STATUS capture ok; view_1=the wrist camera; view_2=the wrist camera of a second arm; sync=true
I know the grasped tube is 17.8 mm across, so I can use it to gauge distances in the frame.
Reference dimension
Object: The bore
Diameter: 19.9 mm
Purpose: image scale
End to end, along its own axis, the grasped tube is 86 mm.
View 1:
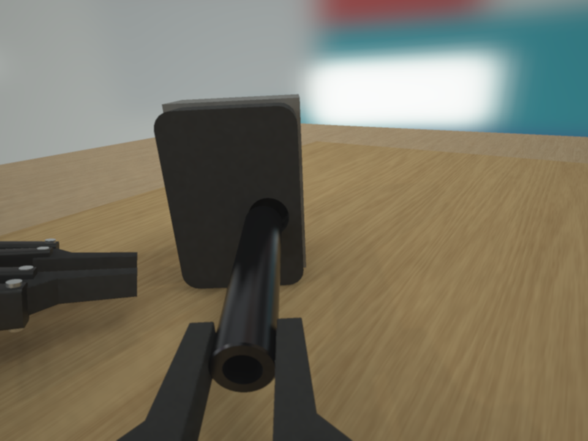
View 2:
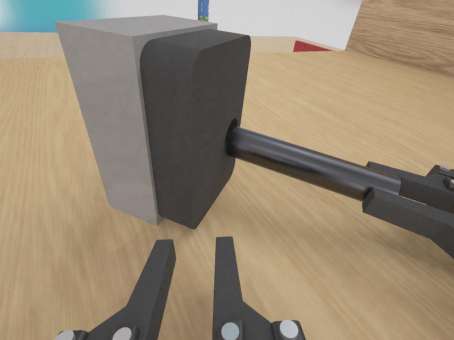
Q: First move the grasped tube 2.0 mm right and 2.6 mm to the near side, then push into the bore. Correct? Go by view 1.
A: No. Tilt the grasped tube's rear end 3° to the near side, pivoting on its tip. Then make that move, and push it straight in.
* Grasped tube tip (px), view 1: (263, 222)
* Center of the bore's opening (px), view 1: (268, 217)
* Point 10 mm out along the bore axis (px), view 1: (267, 225)
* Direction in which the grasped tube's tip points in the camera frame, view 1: [-0.02, -0.43, 0.90]
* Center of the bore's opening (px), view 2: (231, 135)
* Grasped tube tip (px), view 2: (232, 140)
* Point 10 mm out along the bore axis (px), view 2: (247, 139)
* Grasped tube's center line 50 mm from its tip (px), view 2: (318, 169)
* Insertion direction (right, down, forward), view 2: [-0.92, -0.30, 0.25]
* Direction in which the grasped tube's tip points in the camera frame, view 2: [-0.92, -0.33, 0.21]
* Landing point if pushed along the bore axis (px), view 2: (229, 139)
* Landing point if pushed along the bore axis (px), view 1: (263, 221)

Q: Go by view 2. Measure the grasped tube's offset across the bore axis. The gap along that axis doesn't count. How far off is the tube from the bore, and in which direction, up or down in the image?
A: 3.0 mm down

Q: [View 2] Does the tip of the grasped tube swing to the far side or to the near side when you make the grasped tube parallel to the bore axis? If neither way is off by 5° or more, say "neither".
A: neither

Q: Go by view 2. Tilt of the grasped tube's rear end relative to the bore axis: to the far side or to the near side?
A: Far side
